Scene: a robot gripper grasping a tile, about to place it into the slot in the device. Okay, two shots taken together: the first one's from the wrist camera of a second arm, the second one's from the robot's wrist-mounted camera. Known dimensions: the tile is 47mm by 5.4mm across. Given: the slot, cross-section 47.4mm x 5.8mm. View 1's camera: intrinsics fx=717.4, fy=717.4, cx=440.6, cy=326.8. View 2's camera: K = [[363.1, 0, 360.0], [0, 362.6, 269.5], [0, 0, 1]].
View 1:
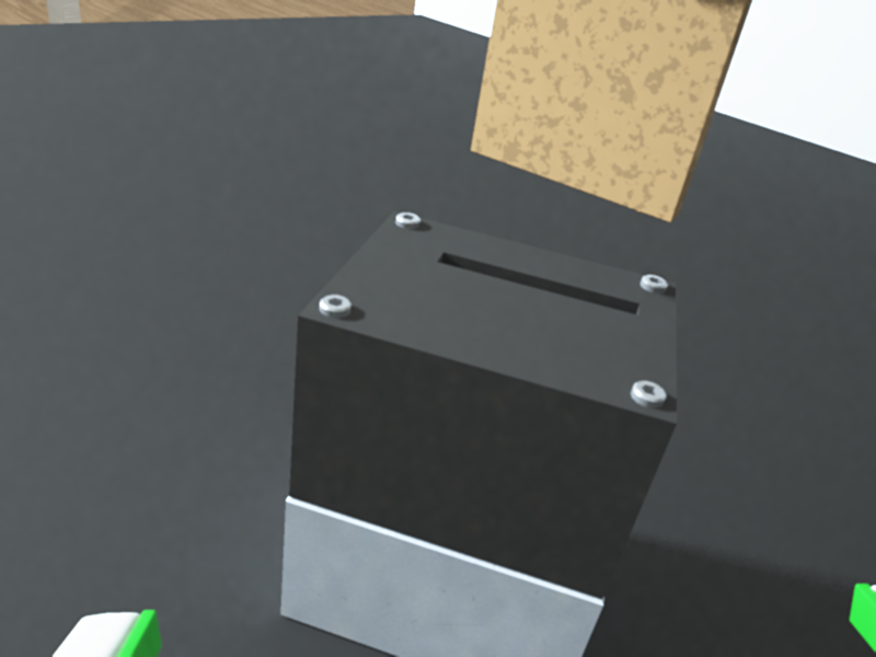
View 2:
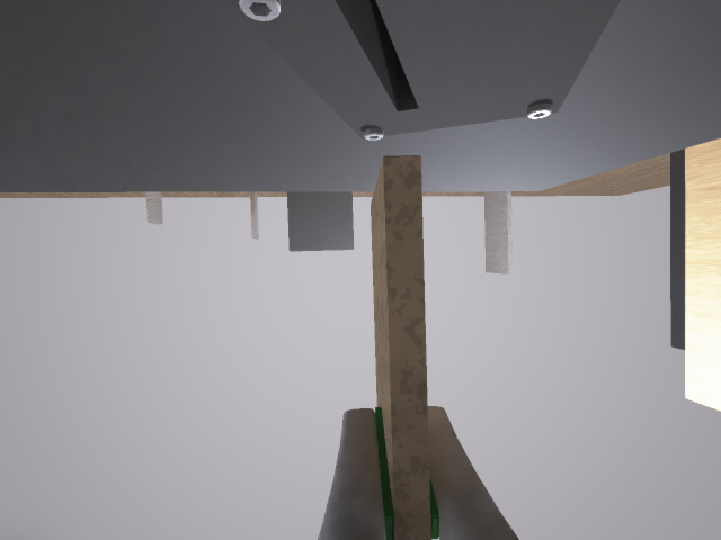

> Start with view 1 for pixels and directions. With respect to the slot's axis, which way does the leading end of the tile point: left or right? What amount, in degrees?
0°

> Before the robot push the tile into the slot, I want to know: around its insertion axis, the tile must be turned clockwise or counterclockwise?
Counterclockwise

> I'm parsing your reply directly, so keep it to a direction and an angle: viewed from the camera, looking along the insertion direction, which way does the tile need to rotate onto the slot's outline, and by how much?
counterclockwise 18°

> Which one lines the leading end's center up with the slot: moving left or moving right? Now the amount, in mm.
left, 1 mm

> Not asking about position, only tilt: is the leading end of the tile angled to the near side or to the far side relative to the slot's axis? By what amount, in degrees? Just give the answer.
0°

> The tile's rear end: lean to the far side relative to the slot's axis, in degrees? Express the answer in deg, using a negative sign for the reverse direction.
0
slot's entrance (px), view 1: (537, 282)
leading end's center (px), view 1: (569, 181)
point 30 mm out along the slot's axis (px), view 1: (569, 158)
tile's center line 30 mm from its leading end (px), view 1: (606, 33)
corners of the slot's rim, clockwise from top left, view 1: (443, 252), (639, 303), (638, 315), (436, 262)
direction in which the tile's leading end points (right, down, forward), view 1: [-0.14, 0.83, 0.53]
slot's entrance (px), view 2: (387, 66)
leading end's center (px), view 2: (387, 186)
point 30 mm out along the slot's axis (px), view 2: (391, 211)
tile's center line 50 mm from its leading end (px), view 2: (395, 423)
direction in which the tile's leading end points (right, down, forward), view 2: [-0.03, -1.00, -0.04]
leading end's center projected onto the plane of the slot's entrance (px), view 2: (384, 64)
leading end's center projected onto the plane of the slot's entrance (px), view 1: (543, 283)
